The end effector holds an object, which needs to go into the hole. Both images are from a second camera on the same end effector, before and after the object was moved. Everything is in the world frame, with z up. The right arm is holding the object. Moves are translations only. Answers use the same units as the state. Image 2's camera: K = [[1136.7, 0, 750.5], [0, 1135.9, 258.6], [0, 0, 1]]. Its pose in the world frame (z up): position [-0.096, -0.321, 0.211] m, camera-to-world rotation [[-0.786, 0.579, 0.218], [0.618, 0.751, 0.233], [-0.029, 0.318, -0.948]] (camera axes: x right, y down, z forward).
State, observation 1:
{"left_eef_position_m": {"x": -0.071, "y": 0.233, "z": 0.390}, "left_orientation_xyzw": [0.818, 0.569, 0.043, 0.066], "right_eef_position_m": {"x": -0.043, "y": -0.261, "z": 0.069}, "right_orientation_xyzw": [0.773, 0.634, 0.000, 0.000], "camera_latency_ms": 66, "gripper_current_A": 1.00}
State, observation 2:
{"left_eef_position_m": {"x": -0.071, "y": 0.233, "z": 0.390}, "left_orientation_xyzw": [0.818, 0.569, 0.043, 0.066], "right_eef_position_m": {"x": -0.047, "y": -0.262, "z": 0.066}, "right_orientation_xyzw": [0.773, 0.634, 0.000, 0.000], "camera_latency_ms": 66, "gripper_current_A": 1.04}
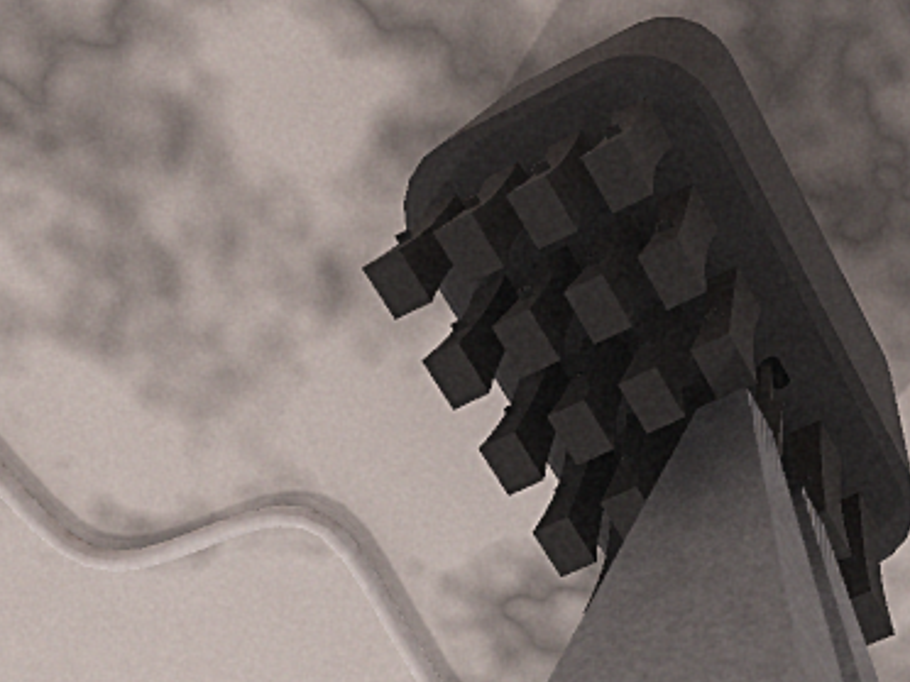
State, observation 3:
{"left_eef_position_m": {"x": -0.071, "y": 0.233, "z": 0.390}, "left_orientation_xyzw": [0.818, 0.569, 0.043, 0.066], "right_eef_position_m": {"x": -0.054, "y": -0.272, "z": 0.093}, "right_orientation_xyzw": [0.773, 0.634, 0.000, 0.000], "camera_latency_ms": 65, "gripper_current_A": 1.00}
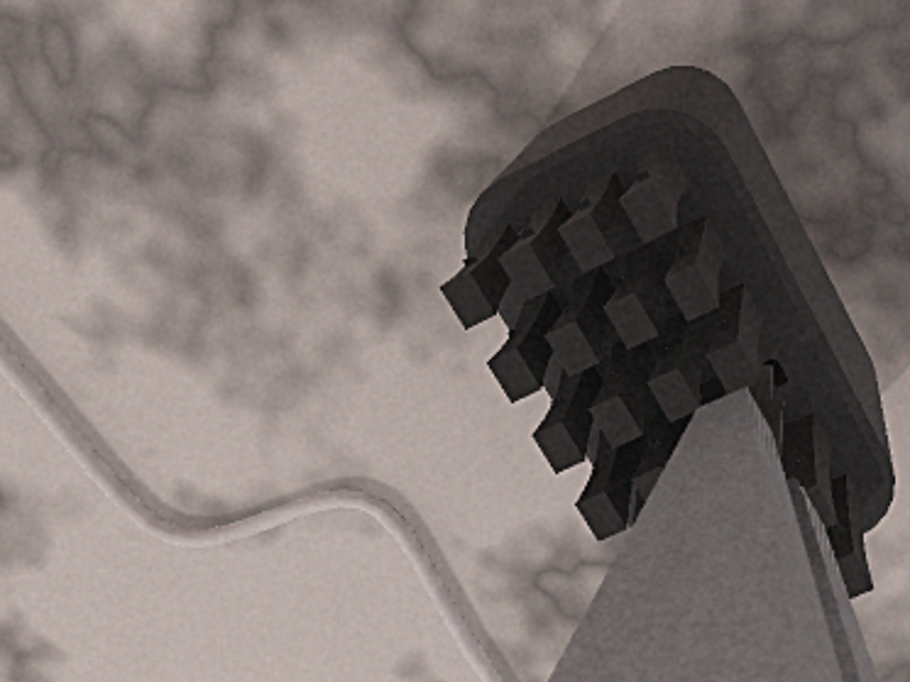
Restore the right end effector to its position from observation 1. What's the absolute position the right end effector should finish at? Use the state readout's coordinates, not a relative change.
{"x": -0.043, "y": -0.261, "z": 0.069}
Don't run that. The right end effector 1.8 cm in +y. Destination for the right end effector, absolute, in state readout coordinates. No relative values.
{"x": -0.054, "y": -0.254, "z": 0.093}
